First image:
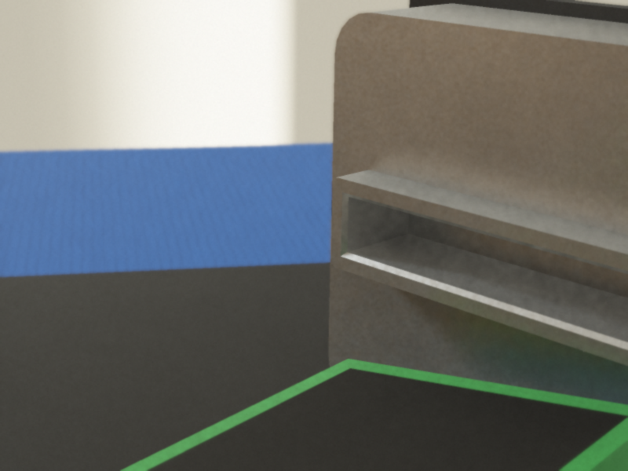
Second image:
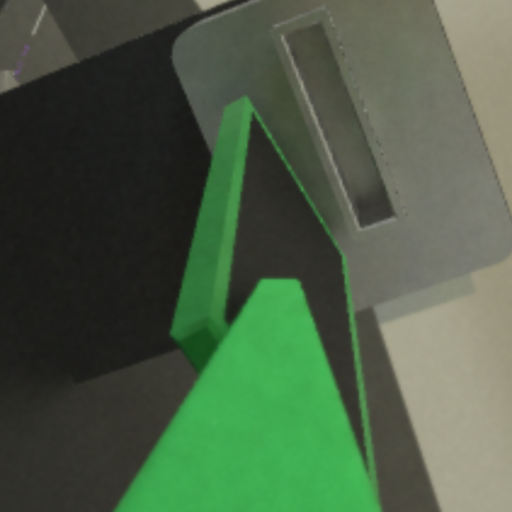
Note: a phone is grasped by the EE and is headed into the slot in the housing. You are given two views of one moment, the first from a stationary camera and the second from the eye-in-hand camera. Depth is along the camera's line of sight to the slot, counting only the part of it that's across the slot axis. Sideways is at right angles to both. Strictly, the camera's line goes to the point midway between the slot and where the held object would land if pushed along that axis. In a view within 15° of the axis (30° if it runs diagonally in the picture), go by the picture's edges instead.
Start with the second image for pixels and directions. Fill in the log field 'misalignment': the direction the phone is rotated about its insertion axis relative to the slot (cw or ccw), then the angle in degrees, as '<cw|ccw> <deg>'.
ccw 8
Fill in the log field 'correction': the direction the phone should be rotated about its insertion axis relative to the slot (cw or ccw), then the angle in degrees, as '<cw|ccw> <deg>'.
cw 8
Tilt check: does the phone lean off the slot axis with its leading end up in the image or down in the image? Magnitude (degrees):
Up, 6°
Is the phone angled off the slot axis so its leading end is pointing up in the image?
Yes
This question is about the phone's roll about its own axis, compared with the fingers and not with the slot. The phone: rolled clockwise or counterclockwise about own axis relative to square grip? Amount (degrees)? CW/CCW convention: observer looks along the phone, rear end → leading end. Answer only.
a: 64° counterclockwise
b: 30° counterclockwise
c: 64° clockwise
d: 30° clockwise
b
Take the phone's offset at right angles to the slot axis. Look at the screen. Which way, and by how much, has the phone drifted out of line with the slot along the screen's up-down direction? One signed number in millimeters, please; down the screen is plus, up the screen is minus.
+15.7 mm
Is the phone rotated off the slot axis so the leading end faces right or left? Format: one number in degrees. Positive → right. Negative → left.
-2
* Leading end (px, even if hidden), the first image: [494, 400]
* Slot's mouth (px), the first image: [479, 266]
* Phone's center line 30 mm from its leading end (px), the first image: [389, 467]
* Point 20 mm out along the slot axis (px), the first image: [401, 293]
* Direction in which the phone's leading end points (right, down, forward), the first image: [0.63, -0.22, 0.74]
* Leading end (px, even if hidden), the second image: [287, 183]
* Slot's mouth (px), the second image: [340, 128]
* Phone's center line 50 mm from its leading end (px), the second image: [286, 263]
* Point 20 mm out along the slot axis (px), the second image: [341, 145]
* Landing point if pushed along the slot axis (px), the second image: [288, 178]
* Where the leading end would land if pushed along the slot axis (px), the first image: [514, 391]
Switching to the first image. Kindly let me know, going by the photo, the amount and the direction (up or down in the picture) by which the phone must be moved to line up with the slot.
Up, 21.6 mm
